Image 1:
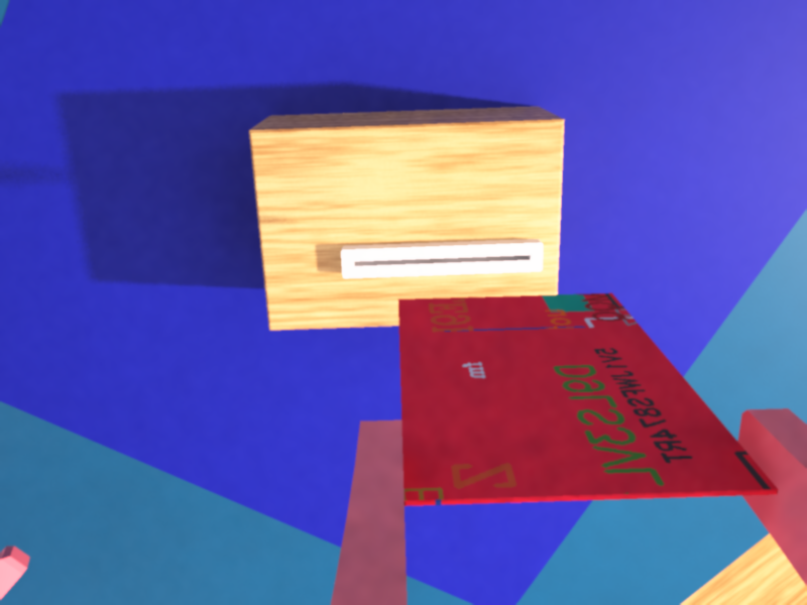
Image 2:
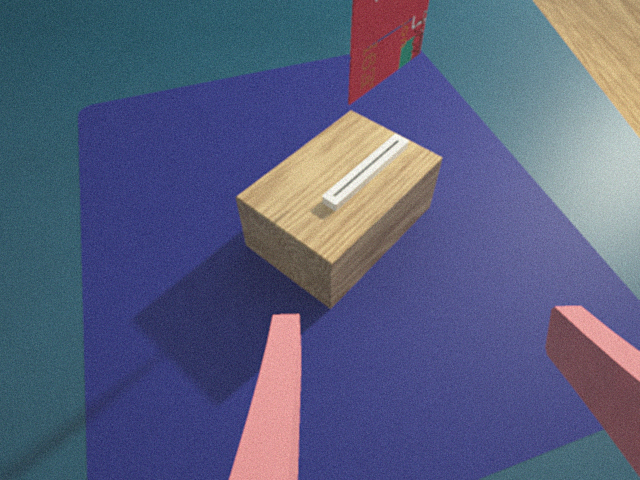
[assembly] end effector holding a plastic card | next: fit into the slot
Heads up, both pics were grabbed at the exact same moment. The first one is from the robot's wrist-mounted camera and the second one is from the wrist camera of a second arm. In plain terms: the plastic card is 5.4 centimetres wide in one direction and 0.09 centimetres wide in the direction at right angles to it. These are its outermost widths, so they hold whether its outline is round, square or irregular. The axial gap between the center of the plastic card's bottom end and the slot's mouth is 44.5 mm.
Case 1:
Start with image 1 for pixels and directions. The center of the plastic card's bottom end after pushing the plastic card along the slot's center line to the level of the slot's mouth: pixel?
(484, 249)

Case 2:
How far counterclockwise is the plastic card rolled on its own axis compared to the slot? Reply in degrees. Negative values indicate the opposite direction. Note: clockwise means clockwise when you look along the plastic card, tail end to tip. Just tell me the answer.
0

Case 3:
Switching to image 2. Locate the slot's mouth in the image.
(367, 167)

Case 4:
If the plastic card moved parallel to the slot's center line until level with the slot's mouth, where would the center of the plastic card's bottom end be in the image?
(377, 151)

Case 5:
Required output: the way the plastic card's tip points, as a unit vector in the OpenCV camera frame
[0.01, 0.61, 0.79]

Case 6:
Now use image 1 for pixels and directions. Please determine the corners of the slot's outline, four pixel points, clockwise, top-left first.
(355, 261), (529, 254), (529, 260), (355, 266)

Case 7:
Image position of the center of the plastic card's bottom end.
(505, 297)

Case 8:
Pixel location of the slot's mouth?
(442, 260)

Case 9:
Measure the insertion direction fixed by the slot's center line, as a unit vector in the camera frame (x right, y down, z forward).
[-0.02, -0.34, 0.94]

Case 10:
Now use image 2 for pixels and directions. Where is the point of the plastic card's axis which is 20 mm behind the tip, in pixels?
(390, 36)

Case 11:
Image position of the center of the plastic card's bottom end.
(386, 77)

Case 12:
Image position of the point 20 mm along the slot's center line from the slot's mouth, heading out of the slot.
(370, 136)

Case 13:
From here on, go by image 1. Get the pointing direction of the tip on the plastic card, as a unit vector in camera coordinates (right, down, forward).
[-0.02, -0.34, 0.94]

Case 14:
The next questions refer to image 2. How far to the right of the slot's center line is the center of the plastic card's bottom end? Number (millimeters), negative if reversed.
4.4

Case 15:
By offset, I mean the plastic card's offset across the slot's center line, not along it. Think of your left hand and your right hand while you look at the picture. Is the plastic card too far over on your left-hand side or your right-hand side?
It's too far over on the right-hand side.
